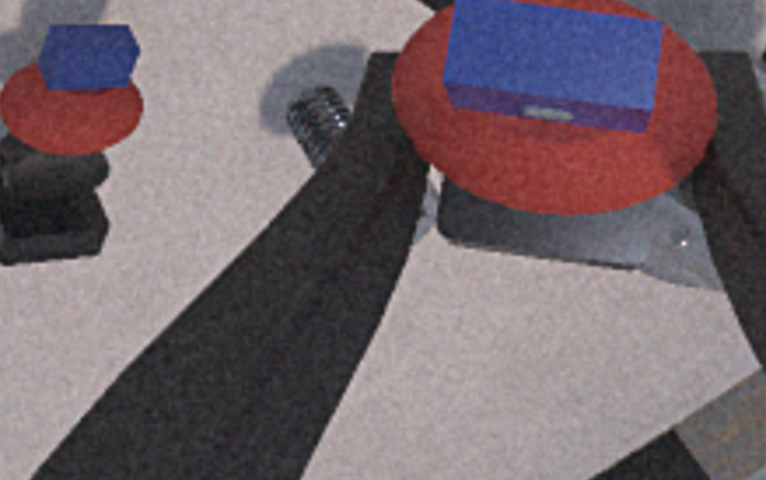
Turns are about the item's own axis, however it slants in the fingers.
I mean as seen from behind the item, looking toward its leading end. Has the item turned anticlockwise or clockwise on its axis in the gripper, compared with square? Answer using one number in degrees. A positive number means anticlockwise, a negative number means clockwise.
-8
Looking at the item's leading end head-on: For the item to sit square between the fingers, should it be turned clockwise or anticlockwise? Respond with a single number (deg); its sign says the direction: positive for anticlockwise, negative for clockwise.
-8
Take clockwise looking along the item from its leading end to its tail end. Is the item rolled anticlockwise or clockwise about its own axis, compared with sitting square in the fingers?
Anticlockwise
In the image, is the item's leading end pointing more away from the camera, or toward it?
Away
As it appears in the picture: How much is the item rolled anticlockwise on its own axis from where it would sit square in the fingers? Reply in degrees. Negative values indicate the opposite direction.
-8
